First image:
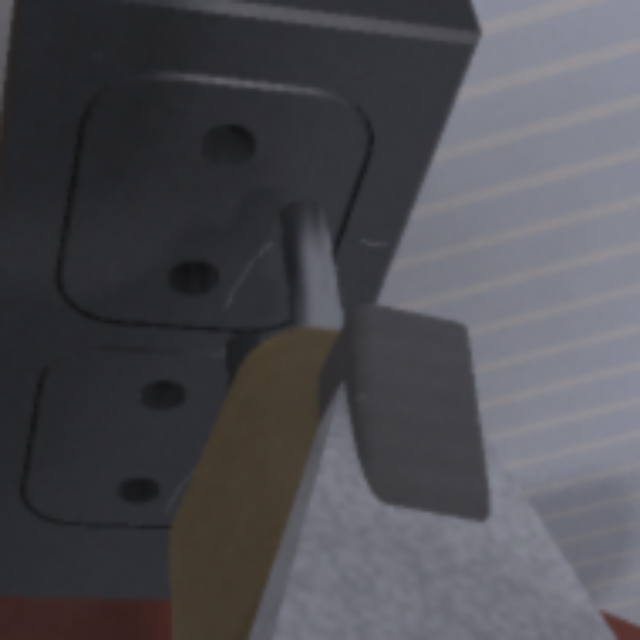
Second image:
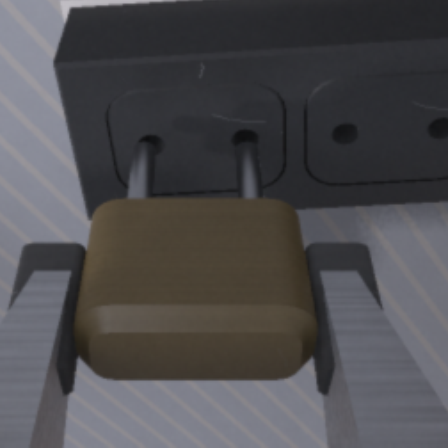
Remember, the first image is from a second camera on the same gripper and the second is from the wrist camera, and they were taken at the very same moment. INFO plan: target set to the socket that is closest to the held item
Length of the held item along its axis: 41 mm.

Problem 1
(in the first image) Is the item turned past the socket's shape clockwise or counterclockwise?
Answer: clockwise
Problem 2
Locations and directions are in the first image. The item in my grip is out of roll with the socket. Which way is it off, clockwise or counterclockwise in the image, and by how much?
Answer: Clockwise, by 4°.
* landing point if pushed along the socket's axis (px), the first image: (265, 219)
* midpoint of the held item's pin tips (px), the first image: (272, 280)
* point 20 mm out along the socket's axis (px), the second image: (198, 218)
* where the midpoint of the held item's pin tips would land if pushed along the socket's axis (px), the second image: (195, 120)
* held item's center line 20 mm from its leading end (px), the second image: (195, 232)
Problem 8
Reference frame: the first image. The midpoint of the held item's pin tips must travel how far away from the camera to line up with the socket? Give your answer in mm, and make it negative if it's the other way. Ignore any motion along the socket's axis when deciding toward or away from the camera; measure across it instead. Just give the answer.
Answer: -1
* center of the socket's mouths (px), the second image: (198, 142)
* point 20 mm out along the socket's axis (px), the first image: (220, 376)
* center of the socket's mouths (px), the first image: (209, 215)
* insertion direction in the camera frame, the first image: [-0.10, -0.63, 0.77]
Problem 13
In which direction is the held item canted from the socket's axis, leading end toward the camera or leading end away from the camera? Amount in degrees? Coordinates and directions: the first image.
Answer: 0°
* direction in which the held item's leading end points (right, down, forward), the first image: [-0.10, -0.63, 0.77]
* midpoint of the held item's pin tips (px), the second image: (195, 148)
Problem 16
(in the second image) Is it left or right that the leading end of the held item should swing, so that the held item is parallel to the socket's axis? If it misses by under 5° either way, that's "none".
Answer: none
